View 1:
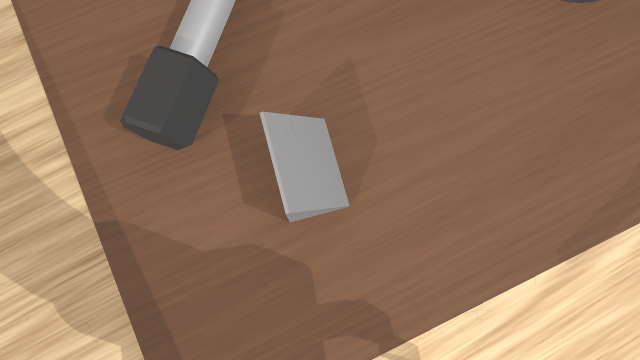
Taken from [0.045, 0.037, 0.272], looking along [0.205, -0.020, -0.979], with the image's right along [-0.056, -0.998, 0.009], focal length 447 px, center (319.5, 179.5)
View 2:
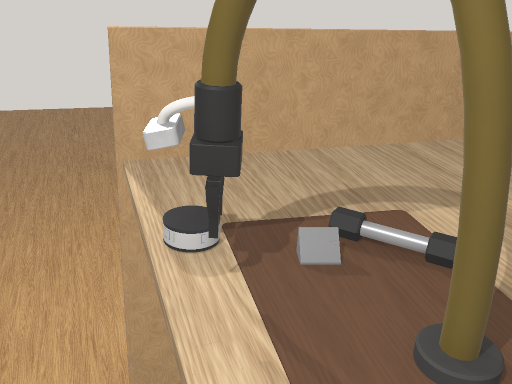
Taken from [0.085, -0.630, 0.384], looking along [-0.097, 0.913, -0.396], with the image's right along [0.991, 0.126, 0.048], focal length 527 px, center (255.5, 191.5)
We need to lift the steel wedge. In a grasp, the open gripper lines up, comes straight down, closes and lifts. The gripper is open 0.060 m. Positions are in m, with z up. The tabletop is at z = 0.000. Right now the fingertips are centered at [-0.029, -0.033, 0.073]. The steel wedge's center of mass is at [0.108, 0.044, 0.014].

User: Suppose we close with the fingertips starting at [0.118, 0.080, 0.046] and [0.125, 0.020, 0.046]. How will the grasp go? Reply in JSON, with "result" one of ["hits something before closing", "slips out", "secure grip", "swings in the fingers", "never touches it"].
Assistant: {"result": "never touches it"}
